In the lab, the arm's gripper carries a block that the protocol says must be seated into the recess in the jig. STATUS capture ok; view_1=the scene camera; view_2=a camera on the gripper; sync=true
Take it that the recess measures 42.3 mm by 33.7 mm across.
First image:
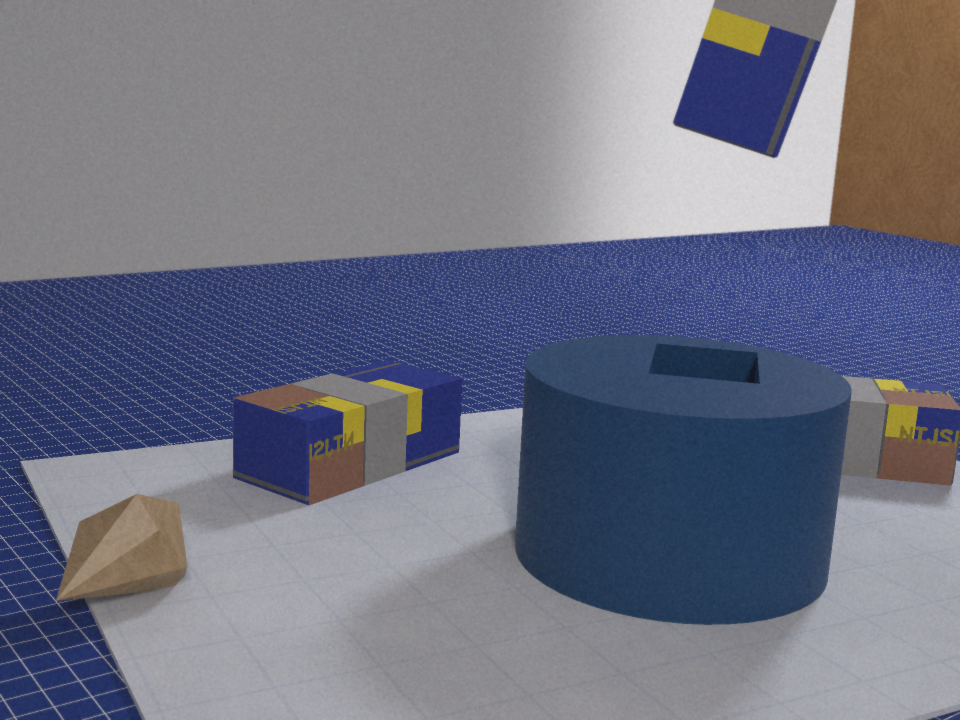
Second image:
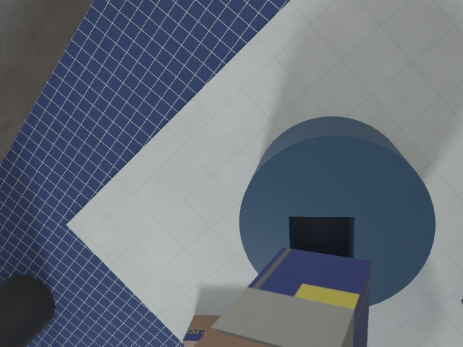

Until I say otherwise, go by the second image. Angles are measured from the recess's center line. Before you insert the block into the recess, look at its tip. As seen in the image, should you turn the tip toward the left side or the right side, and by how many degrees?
The left side, 14 degrees
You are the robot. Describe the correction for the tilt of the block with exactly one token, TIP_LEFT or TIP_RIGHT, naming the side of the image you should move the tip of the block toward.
TIP_LEFT
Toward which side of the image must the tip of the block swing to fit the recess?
Left
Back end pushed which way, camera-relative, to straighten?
Away from the camera.
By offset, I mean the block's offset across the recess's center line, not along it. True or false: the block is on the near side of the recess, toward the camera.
True
